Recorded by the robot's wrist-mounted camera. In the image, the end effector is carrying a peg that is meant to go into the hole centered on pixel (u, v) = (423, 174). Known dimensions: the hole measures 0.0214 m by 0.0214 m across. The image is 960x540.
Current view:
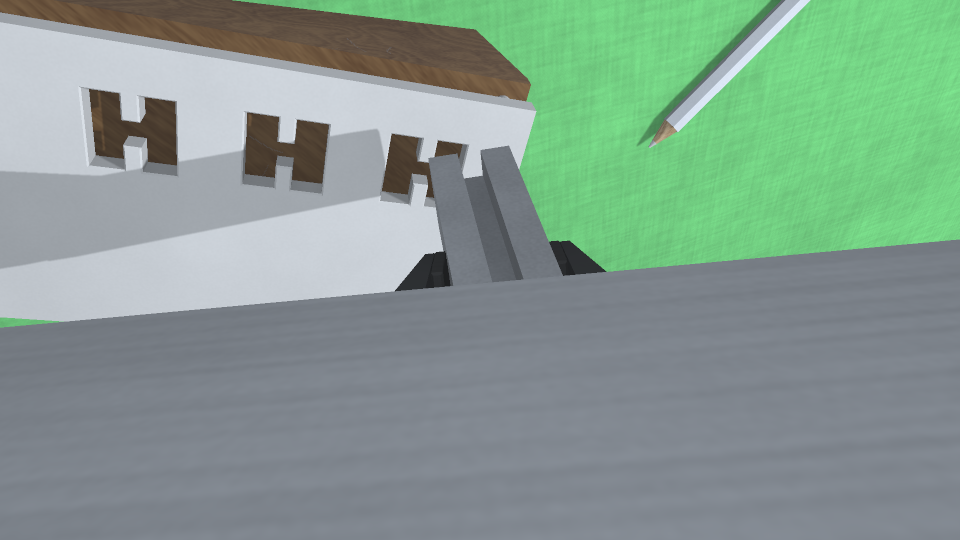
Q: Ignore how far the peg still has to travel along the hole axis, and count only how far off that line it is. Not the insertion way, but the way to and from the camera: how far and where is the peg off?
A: 5.8 mm too close to the camera
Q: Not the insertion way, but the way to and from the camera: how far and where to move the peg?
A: 5.8 mm farther from the camera
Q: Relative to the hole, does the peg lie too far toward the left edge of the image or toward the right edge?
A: It lies too far toward the right edge.
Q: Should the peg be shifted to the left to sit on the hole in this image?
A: Yes
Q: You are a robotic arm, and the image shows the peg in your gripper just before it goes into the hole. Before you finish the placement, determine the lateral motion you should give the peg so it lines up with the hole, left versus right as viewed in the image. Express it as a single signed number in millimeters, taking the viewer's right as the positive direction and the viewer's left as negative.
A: -12.2 mm
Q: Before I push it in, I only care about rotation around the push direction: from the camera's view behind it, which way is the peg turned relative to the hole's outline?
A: Counterclockwise
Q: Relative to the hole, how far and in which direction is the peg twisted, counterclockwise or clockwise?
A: It's twisted 19° counterclockwise.
